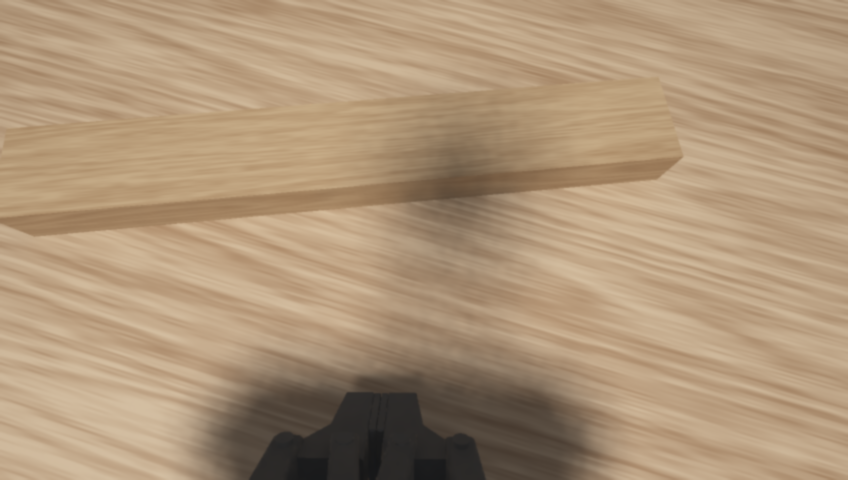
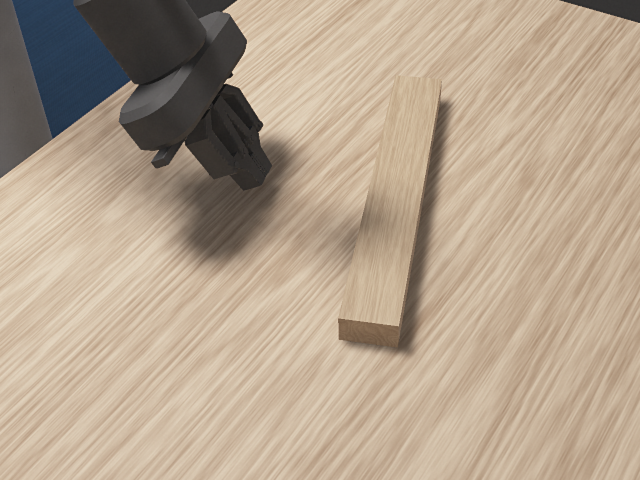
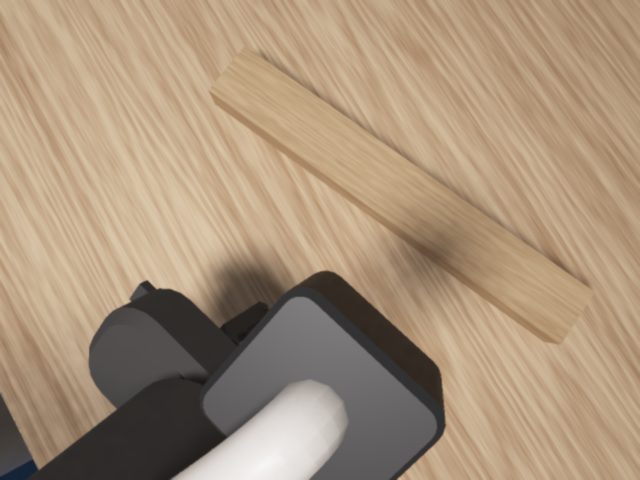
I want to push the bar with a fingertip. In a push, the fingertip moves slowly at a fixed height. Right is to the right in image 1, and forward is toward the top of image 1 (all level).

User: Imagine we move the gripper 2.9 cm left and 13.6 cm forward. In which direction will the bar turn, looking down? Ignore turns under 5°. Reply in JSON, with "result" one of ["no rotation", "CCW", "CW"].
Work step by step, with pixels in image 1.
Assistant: The push goes from (381, 415) to (318, 55).
In image 1, it goes mostly up.
The center of mass is at (350, 155). Projected to the push's height, it's at (349, 149).
The push's line passes left of the center of mass.
Pushing up, left of the center of mass, turns it clockwise.
Answer: {"result": "CW"}
